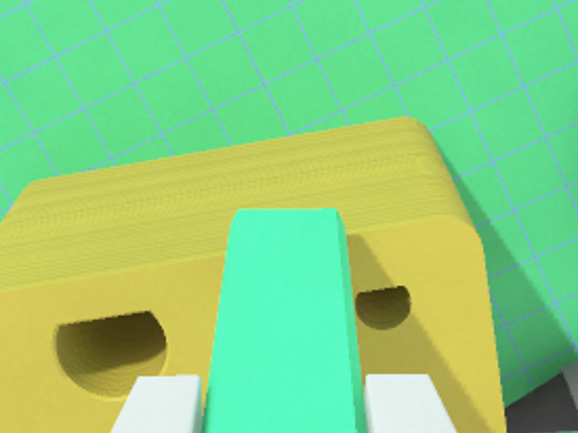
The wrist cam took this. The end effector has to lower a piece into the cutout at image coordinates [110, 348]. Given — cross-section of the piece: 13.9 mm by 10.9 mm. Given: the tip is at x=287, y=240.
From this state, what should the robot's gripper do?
Tilt the piece's rear end 2° toward the camera, pivoting on its tip. Twist it 10° counterclockwise, as seen from its rear end. Shift the piece 18.9 mm left and 19.8 mm away from the camera. Then guide it straight in.
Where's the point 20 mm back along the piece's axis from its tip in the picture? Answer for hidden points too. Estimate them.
x=286, y=313
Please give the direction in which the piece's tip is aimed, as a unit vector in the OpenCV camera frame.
[0.01, -0.38, 0.93]
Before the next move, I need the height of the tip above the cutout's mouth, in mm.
4.3
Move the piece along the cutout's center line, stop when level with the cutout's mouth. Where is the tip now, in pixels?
x=287, y=228
